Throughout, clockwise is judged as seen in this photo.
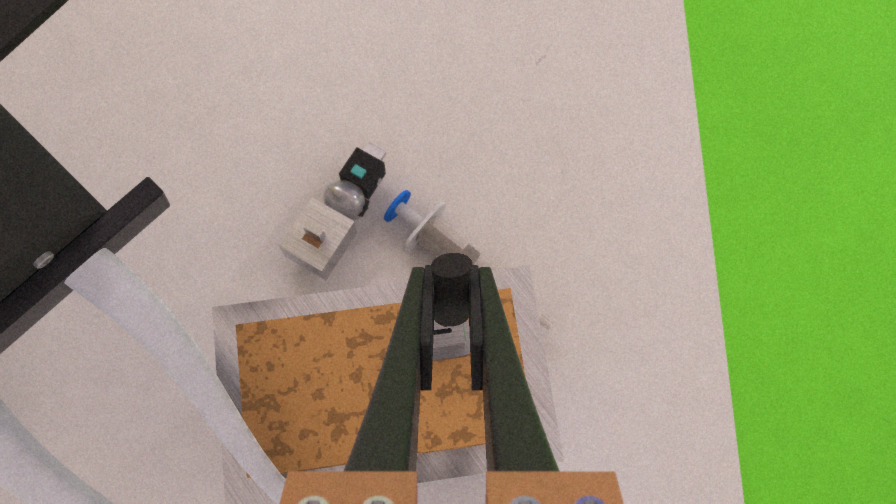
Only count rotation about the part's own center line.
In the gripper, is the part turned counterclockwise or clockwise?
counterclockwise
